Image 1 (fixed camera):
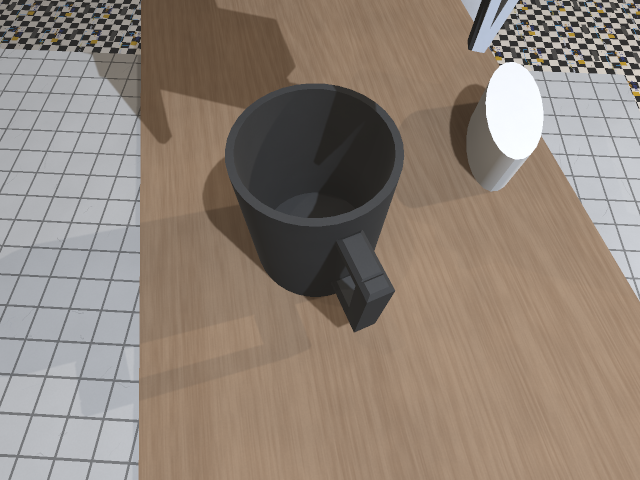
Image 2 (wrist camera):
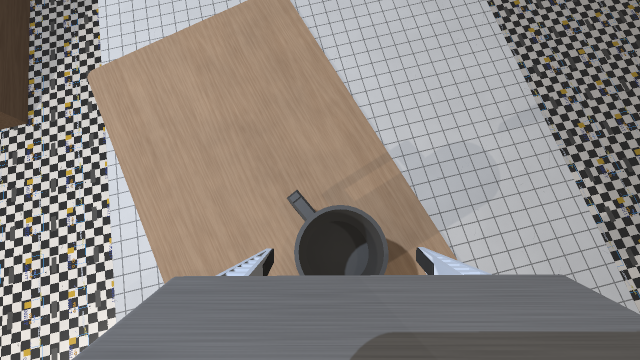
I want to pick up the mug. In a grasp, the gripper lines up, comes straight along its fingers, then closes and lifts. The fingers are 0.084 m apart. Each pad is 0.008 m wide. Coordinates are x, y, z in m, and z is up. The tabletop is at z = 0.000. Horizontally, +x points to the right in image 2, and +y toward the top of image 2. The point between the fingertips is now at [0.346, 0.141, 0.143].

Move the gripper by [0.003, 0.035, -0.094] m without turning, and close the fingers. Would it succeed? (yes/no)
yes

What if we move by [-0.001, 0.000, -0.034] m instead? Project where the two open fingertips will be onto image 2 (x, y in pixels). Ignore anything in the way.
[280, 254] and [399, 254]

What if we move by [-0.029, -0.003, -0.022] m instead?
[236, 259] and [362, 258]

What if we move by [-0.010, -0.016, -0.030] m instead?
[266, 279] and [389, 279]

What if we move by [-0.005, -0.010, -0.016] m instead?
[269, 270] and [401, 270]
